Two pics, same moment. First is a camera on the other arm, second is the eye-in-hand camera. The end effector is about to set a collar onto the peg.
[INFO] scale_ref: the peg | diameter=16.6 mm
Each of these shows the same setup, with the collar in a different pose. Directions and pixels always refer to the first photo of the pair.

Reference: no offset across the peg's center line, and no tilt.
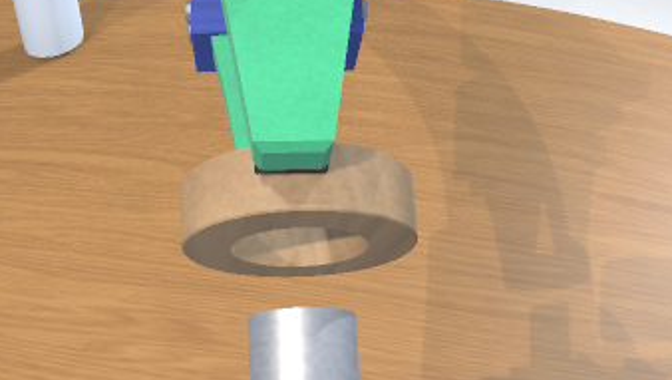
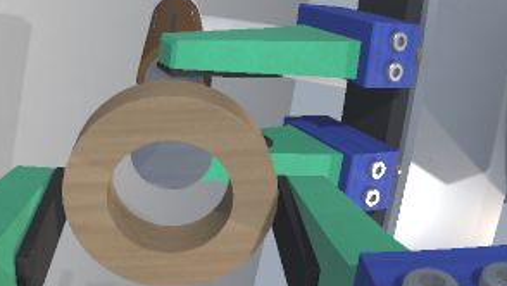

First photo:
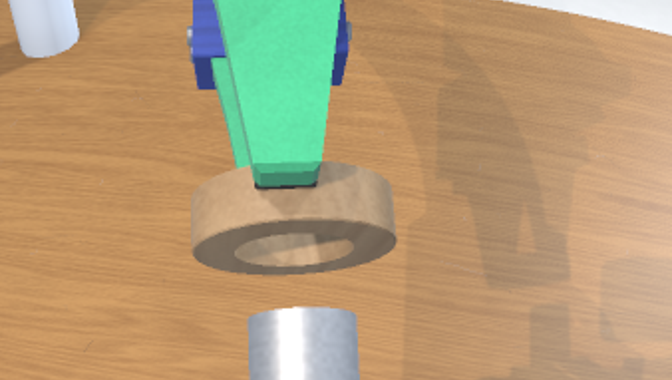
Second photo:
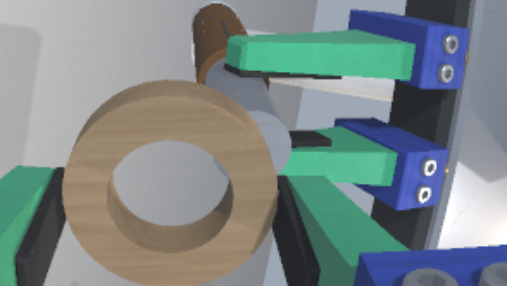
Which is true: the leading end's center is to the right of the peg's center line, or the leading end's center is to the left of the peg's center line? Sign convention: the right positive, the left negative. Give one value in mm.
-0.9

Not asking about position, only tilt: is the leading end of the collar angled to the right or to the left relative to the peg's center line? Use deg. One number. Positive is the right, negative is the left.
1

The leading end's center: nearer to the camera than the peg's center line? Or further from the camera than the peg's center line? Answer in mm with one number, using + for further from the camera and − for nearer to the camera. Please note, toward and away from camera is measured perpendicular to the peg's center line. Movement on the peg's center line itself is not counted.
16.5

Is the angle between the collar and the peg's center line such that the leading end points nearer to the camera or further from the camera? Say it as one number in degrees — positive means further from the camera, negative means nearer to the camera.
1
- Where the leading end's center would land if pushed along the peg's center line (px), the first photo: (297, 335)
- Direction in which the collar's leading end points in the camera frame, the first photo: [0.06, 0.99, -0.13]

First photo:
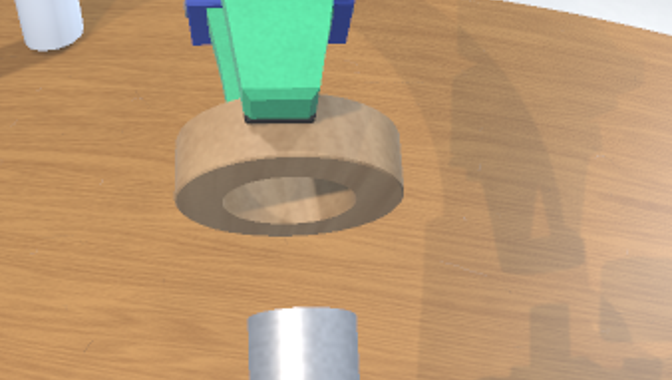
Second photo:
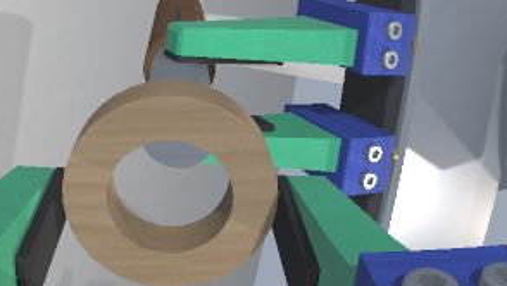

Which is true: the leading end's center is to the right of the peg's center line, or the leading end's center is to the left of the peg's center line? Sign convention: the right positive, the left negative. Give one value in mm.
-1.4

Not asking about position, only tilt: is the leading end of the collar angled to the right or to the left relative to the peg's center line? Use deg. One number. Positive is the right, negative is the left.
0

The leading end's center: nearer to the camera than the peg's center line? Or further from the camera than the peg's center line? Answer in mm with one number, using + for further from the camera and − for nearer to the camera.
1.3

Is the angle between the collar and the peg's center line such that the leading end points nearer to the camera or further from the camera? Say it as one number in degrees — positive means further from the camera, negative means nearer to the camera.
0
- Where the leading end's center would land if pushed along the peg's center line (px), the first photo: (293, 320)
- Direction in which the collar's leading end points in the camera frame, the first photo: [0.04, 0.99, -0.15]
